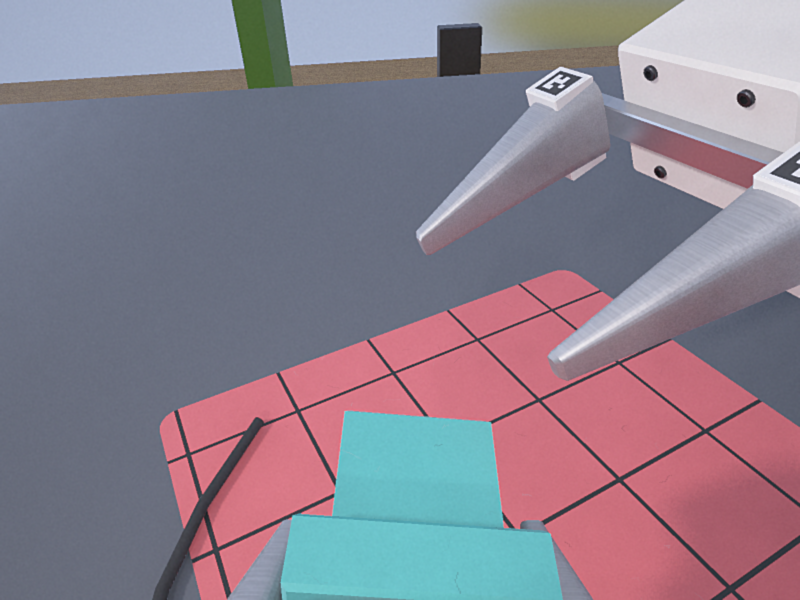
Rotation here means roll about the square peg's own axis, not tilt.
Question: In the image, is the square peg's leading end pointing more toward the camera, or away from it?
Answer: away

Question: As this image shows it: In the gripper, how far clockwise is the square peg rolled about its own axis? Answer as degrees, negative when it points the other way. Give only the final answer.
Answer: +8

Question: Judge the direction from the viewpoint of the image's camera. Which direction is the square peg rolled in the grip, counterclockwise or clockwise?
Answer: clockwise

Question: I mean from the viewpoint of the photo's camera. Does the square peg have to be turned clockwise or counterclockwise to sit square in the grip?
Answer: counterclockwise

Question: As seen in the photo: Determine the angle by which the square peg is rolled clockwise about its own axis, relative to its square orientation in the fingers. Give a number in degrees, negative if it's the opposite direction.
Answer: +8
